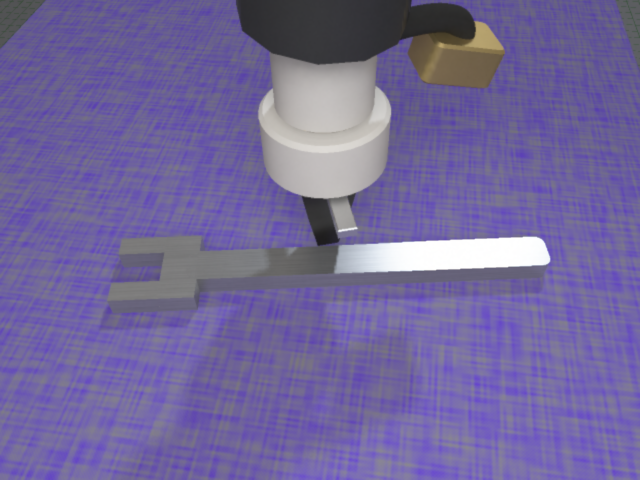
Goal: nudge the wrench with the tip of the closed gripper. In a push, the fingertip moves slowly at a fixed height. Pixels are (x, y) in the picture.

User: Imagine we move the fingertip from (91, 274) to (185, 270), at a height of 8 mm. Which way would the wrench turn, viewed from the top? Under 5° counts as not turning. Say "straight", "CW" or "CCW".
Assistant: straight
